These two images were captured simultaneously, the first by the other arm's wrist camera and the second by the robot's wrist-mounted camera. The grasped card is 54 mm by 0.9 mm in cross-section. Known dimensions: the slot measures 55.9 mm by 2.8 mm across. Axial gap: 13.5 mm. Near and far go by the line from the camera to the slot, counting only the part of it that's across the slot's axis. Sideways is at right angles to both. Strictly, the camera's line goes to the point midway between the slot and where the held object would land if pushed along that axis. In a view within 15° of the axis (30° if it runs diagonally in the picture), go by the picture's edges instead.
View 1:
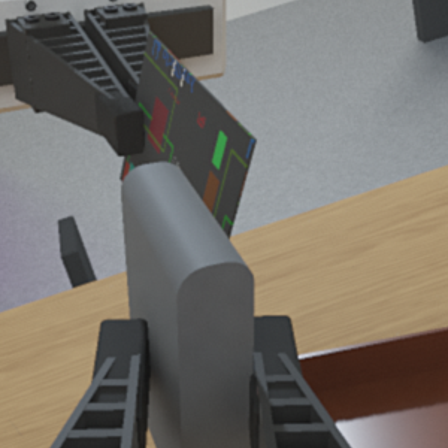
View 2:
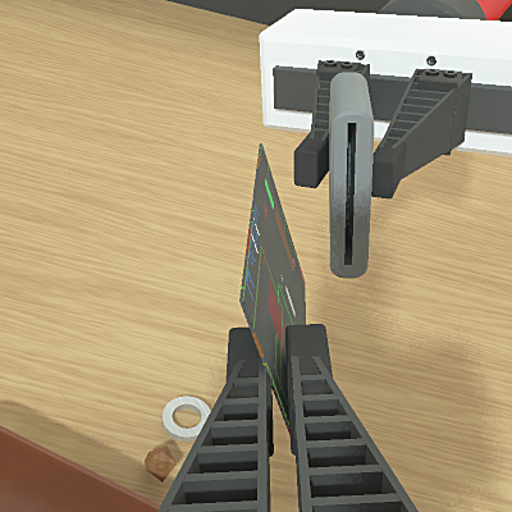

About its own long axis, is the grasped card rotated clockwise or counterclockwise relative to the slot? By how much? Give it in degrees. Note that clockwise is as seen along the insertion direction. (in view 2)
14 degrees counterclockwise

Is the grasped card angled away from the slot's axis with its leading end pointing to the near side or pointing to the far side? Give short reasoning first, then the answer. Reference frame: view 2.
Leading end at (283, 216)
50 mm back along its center line: (280, 303)
If it were straight, that would be at (274, 307)
The difference has a component of 4.3 px to the near side
At about 2.96 px/mm, that's 4.3 / 2.96 = 1.5 mm
Its tail end leans asin(1.5 / 50) = 2° that way, so its leading end points to the far side
Final answer: Far side

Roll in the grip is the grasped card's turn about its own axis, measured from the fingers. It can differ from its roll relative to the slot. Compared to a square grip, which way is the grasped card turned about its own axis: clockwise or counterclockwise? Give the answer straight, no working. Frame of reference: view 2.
Counterclockwise

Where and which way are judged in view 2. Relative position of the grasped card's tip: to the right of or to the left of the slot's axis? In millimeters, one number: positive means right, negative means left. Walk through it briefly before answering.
Leading end at (283, 216), slot at (350, 198)
Gap along the axis ≈ 13.5 mm
Pushed straight in, it lands at (285, 197)
Its miss has a component of 64.5 px left
Scale that way ≈ 2.85 px/mm
Offset = 64.5 / 2.85 = 22.6 mm
Final answer: -22.6
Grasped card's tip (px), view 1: (229, 236)
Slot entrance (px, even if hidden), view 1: (158, 284)
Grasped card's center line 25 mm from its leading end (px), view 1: (195, 191)
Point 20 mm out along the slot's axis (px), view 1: (136, 241)
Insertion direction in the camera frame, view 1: [0.32, 0.45, -0.83]
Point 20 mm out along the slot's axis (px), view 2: (352, 227)
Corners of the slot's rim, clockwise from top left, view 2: (347, 122), (356, 122), (352, 264), (344, 264)
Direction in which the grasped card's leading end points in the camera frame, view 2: [0.00, -0.50, 0.86]
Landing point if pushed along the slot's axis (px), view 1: (249, 264)

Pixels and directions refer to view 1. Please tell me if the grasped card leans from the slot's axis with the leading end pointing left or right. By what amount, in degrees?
1 degree right
